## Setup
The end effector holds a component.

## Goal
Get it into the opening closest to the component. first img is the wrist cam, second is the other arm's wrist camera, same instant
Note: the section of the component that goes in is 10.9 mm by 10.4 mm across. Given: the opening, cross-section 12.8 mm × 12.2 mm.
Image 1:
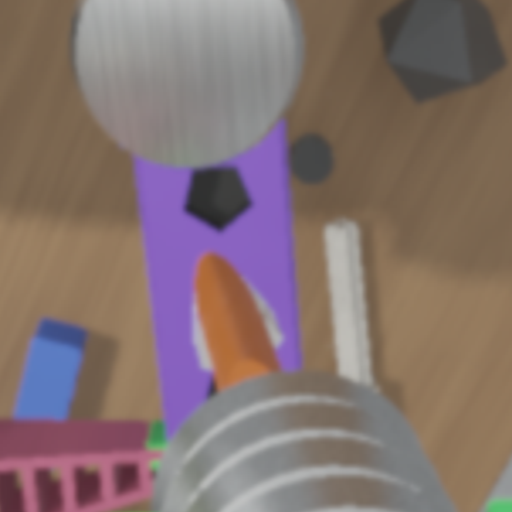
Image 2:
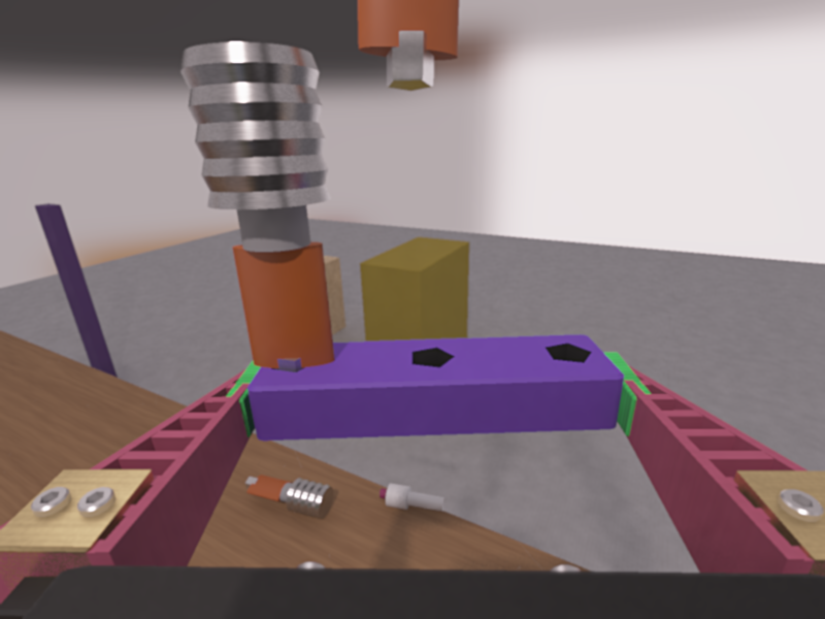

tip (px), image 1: (228, 312)
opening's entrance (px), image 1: (217, 197)
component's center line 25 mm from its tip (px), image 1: (255, 393)
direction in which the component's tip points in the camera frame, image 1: [-0.12, -0.42, 0.90]
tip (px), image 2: (409, 85)
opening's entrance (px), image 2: (431, 357)
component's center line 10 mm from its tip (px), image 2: (409, 36)
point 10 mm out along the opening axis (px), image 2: (430, 324)
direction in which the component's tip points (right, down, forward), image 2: [-0.01, 0.97, 0.24]
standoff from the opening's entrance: 6.9 cm
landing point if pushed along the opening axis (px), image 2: (417, 354)
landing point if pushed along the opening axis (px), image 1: (226, 175)

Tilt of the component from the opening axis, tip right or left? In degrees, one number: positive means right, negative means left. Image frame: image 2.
-2.1

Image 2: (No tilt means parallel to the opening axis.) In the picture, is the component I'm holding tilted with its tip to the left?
Yes

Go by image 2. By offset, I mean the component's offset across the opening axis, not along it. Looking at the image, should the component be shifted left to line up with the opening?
No

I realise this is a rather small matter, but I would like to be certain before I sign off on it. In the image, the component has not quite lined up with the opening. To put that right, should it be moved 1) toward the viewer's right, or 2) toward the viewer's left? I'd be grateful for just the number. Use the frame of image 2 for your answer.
1

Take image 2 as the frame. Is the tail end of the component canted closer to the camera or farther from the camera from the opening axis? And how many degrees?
6.8° farther

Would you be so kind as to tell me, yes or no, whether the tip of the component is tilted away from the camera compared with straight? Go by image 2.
No

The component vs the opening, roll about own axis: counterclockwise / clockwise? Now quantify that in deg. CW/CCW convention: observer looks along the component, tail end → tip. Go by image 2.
13.6° counterclockwise
